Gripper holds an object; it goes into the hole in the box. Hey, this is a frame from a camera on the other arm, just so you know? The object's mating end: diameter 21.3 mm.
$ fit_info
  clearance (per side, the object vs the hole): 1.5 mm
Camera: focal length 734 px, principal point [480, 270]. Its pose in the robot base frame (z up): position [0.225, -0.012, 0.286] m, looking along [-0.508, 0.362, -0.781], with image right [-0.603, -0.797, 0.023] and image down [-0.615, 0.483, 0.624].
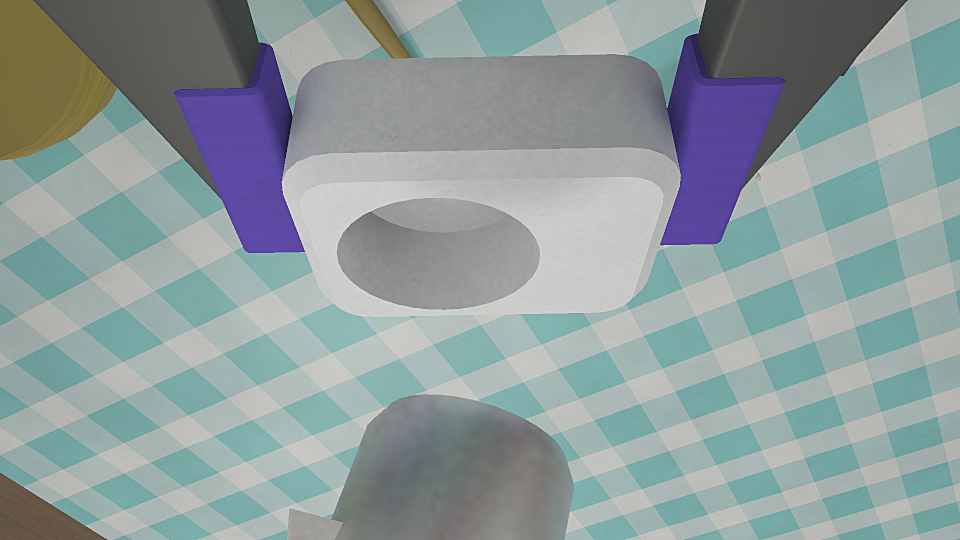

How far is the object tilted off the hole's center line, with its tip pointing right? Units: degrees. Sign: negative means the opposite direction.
16

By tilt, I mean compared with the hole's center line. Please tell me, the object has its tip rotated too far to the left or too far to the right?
Too far to the right.

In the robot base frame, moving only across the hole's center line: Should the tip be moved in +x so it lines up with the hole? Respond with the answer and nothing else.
Yes

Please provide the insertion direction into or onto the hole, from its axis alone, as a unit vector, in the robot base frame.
[0.26, -0.20, -0.95]

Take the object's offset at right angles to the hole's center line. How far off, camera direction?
2 mm too close to the camera.

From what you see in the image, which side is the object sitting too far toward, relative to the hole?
The right

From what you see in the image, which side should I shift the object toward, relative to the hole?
The left

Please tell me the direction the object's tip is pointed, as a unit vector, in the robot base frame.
[0.03, -0.37, -0.93]

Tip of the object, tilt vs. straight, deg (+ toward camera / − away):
-4°

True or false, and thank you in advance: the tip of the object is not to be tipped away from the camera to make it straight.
True

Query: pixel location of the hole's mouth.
[439, 260]

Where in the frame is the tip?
[473, 442]

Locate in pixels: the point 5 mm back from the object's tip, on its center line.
[460, 489]

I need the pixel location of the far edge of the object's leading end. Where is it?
[470, 476]

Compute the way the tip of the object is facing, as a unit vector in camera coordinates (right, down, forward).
[0.25, -0.77, 0.58]

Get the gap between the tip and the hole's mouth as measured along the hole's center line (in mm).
23 mm

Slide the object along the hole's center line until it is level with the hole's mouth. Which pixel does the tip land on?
[471, 249]

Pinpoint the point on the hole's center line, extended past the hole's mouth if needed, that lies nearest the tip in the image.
[435, 450]

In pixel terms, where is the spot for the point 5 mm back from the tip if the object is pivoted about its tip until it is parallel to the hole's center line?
[474, 492]

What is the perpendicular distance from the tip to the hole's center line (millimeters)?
5 mm
